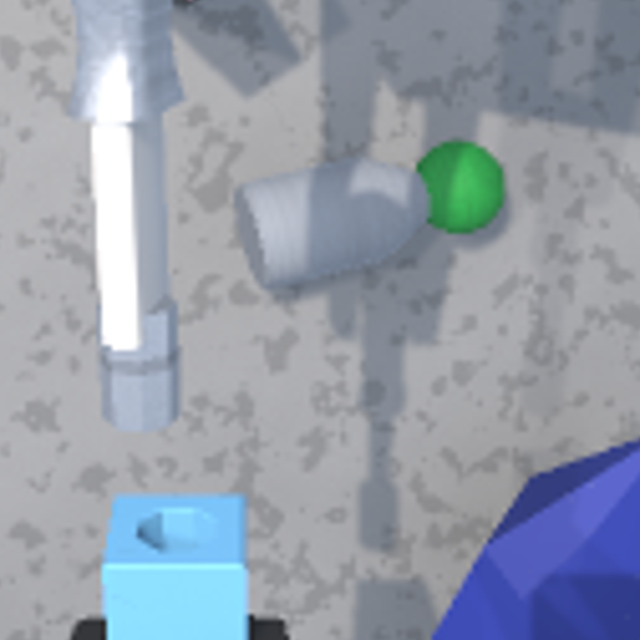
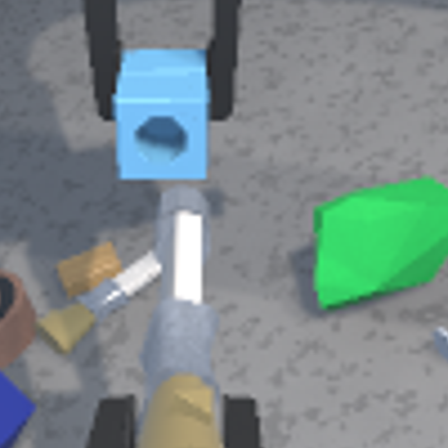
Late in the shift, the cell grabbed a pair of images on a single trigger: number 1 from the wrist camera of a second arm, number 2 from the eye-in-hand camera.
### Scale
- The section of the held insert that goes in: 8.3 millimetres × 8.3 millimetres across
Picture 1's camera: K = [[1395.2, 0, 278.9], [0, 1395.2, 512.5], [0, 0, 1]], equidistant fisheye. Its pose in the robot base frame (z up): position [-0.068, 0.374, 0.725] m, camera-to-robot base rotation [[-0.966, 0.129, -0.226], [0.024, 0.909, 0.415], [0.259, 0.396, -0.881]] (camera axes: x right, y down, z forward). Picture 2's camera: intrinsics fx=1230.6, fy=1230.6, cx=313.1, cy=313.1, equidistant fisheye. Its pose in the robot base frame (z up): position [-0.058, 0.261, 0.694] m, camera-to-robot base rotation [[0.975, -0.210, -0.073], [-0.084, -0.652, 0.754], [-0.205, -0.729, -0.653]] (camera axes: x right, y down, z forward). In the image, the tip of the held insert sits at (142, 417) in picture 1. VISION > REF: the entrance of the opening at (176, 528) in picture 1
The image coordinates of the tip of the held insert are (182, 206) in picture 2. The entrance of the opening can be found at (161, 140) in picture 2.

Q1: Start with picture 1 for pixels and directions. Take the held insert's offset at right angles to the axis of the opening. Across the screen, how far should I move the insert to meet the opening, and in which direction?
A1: 3.4 mm to the right
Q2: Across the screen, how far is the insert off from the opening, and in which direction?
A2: 3.4 mm to the left
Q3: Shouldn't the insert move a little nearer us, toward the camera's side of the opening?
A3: Yes
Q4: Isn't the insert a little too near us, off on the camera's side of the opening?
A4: No
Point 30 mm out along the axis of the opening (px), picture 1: (168, 280)
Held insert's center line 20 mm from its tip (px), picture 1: (133, 249)
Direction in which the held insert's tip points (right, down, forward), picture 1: [0.01, 0.88, 0.47]
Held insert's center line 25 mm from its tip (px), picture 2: (180, 294)
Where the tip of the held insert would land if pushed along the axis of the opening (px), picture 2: (184, 178)
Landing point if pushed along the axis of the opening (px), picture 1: (145, 496)
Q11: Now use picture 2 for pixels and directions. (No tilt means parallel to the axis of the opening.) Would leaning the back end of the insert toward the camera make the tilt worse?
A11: No
